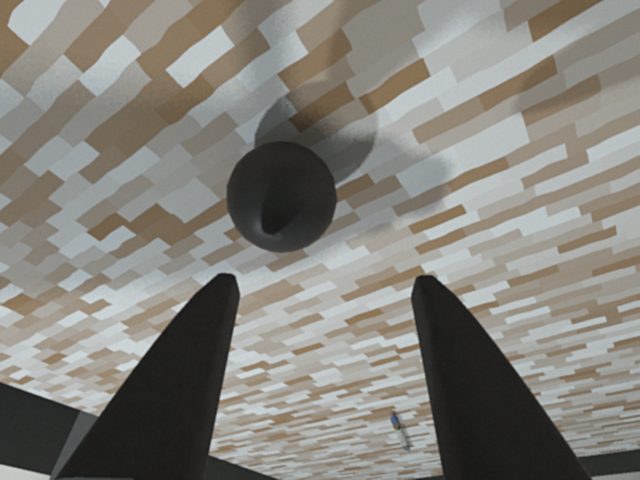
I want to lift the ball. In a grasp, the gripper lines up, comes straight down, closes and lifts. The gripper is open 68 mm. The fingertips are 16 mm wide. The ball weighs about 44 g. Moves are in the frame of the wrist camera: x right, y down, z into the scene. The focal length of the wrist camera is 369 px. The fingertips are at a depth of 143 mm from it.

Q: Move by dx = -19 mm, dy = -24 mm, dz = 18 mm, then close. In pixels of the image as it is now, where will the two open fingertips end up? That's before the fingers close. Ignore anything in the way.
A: [203, 225] and [357, 226]

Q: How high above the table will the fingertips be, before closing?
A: 45 mm

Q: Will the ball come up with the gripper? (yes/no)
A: no

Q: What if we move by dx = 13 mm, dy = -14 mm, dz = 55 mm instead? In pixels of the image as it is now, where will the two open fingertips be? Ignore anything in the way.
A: [285, 245] and [411, 246]

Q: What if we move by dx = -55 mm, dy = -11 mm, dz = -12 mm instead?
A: [76, 258] and [265, 260]
